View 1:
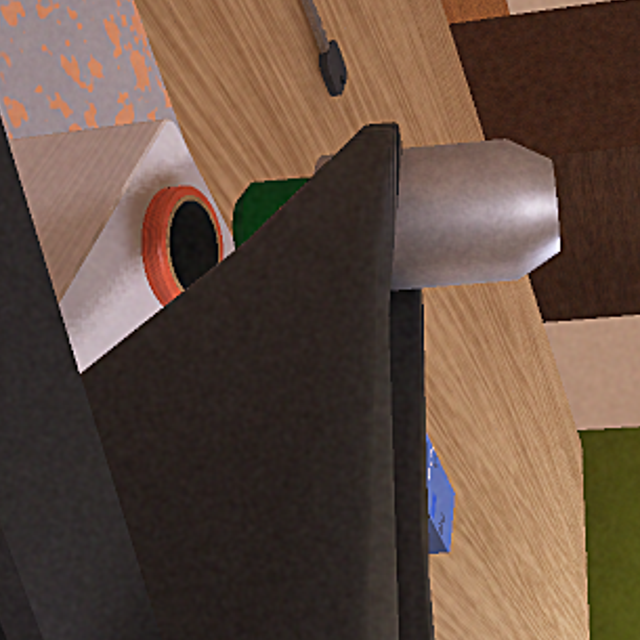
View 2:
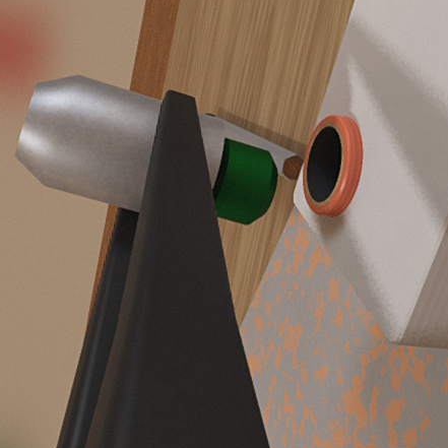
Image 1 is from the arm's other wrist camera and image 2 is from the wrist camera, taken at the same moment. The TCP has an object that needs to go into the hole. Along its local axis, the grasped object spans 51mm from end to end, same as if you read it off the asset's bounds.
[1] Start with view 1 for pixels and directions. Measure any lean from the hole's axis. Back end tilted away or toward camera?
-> away
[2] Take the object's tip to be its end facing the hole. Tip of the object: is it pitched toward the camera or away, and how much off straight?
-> Toward, 8°
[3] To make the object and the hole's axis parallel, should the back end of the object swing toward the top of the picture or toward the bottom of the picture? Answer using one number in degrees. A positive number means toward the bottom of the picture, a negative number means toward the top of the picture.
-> -1
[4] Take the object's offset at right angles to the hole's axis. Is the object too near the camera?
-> Yes
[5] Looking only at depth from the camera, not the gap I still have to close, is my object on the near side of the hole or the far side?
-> It's on the near side.
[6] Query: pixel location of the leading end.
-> (243, 232)
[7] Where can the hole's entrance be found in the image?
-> (194, 247)
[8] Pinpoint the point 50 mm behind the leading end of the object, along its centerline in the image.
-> (551, 205)
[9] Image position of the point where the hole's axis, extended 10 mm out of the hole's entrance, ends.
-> (248, 242)
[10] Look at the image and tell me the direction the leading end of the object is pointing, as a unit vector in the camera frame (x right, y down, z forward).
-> [-1.00, 0.09, 0.03]
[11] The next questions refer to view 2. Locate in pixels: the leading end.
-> (266, 190)
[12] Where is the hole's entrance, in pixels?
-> (323, 164)
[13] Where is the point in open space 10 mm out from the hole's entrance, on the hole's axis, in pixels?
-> (280, 157)
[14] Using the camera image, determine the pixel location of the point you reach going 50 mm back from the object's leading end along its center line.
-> (29, 120)
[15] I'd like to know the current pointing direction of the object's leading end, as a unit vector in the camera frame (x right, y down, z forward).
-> [0.93, 0.28, 0.22]
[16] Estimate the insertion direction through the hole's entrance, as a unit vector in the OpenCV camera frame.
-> [0.95, 0.15, 0.27]
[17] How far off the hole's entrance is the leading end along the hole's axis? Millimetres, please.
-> 12.9 mm
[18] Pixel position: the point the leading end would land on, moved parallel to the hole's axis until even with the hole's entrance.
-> (322, 198)
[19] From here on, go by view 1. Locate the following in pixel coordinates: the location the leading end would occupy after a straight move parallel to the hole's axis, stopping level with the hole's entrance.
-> (171, 240)
